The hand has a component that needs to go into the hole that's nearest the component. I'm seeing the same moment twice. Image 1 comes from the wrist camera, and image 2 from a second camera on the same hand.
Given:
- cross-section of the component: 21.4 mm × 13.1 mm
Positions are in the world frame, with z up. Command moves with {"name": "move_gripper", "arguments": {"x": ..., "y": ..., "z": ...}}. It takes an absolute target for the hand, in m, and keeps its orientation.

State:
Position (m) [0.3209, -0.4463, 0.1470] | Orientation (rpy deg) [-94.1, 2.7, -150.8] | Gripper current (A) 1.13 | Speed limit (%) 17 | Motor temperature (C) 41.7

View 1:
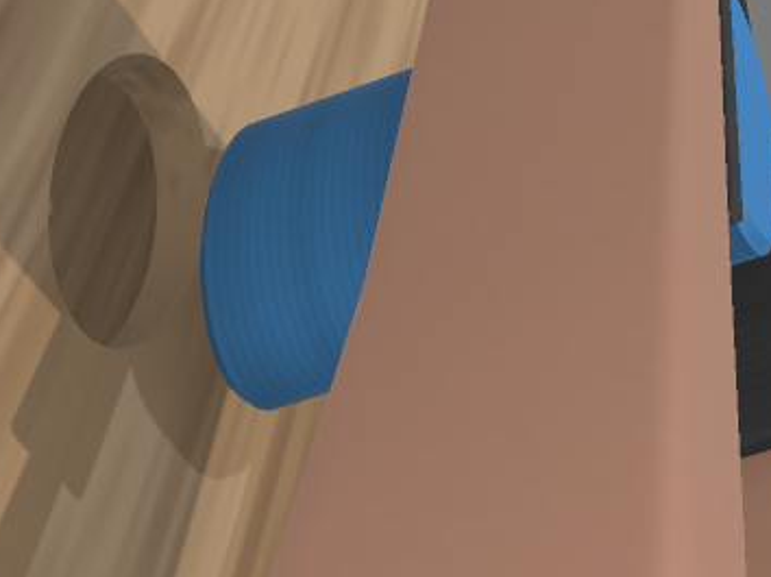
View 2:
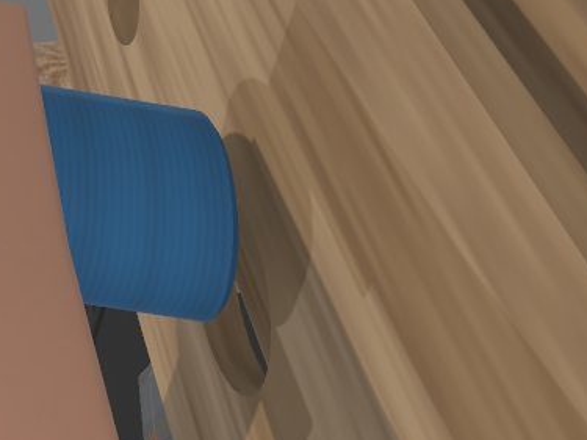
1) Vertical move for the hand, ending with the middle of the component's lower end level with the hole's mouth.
{"name": "move_gripper", "arguments": {"x": 0.3209, "y": -0.4463, "z": 0.1430}}
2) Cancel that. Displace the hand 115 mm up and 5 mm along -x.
{"name": "move_gripper", "arguments": {"x": 0.3159, "y": -0.4463, "z": 0.2620}}
